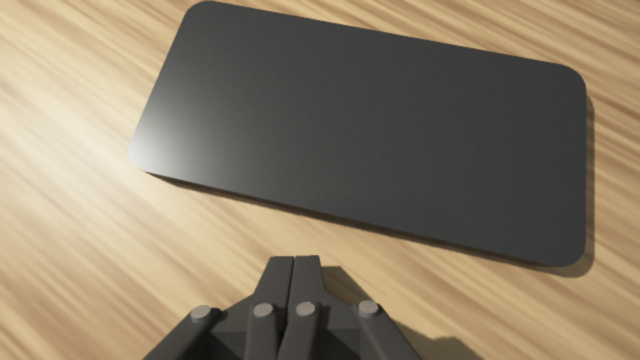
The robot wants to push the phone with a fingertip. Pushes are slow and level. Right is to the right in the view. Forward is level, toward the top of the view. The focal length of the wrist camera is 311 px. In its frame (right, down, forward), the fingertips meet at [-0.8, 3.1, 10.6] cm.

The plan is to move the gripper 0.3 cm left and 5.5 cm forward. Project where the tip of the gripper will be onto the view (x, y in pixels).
[290, 123]

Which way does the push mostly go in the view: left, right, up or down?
up

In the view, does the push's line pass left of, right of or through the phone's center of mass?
Left of it

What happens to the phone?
It slides, and turns clockwise by about 20° (seen from above).
